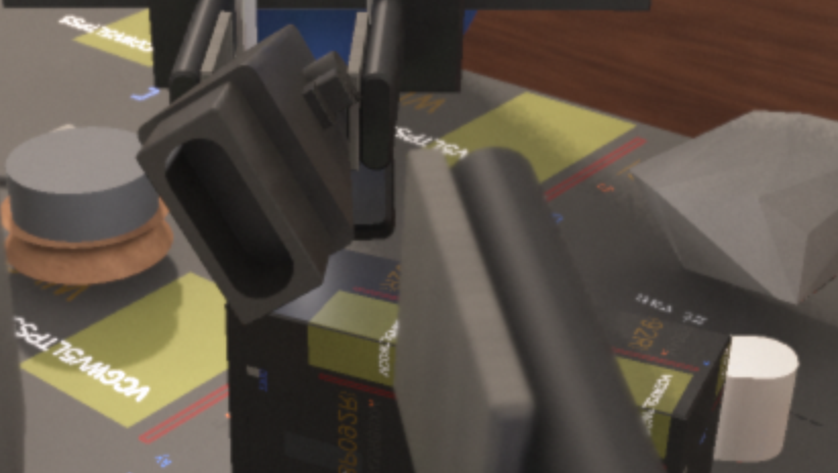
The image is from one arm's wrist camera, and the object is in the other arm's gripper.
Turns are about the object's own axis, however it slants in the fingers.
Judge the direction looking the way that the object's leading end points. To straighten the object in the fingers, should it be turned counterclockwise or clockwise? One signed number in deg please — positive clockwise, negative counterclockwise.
-32

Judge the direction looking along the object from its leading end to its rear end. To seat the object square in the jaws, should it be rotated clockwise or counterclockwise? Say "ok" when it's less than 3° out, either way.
clockwise

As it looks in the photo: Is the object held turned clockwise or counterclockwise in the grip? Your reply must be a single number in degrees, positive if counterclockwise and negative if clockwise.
32

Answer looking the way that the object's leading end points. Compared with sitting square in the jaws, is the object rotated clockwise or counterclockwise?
clockwise
